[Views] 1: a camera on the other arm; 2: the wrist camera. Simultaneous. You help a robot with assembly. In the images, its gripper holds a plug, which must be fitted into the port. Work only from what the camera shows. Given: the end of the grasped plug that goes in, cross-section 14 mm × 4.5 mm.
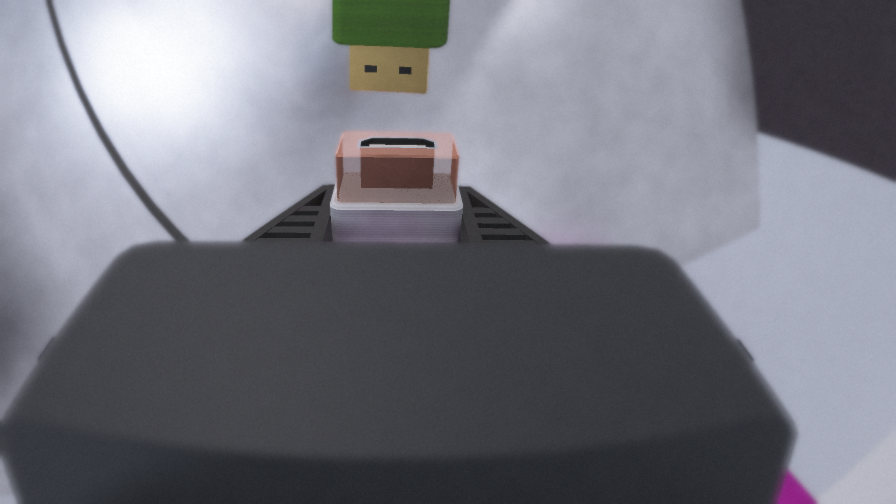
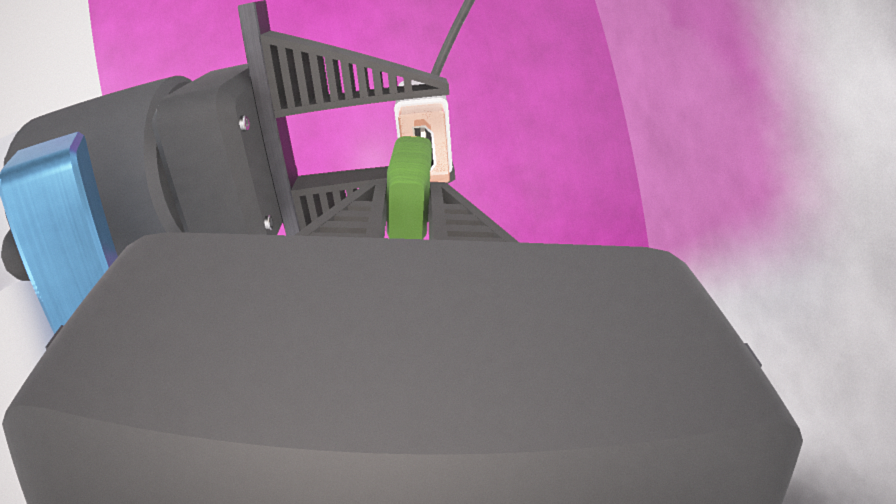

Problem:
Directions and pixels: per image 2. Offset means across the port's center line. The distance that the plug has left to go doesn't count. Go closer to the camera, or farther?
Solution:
Farther.
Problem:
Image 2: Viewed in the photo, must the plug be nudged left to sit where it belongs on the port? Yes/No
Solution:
No
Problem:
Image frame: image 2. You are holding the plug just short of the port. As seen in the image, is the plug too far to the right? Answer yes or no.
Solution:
No
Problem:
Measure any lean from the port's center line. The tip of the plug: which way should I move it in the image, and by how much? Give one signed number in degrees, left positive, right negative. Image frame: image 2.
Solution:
3°
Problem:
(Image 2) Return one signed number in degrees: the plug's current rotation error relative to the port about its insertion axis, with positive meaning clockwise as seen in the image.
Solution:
8
